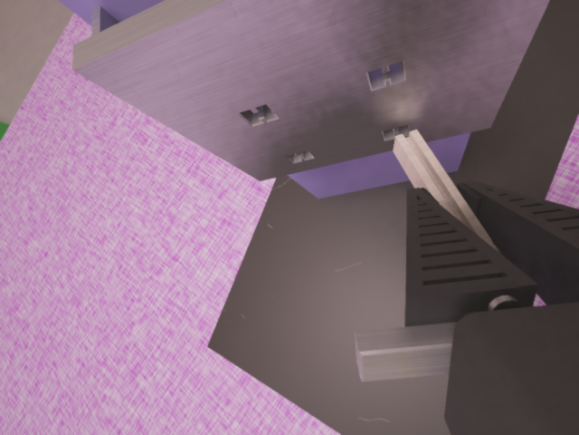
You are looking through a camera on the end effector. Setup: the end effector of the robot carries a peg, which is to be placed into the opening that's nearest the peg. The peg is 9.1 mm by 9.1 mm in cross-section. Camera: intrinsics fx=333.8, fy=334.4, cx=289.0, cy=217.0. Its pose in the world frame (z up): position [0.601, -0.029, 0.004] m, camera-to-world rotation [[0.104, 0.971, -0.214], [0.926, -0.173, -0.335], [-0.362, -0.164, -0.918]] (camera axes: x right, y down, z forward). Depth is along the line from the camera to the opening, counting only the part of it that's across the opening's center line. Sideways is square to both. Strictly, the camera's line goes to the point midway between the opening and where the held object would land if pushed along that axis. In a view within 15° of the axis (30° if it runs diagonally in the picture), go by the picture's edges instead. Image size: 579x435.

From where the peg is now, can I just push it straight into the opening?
Not yet. Tilt the peg's tail end 16° left and 15° farther from the camera, pivoting on its tip. Roll it 16° counterclockwise, as seen from its tail end. Shift the peg 3 mm left and 1 mm farther from the camera. Then guide it straight in.
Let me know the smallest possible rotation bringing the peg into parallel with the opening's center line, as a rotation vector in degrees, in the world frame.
[0, 15, -16]
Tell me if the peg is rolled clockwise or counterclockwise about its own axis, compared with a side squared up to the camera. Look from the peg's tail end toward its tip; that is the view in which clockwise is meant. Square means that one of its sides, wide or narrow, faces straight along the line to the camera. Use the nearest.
clockwise
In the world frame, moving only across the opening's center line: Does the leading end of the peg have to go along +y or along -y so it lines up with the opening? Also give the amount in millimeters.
3 mm -y
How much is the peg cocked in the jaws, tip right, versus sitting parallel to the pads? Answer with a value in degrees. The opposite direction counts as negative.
-11
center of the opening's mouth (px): (396, 133)
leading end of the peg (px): (404, 140)
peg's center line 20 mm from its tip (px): (427, 176)
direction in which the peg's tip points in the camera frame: [-0.26, -0.81, 0.52]
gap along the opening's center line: 5 mm
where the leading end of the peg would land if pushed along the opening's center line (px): (402, 130)
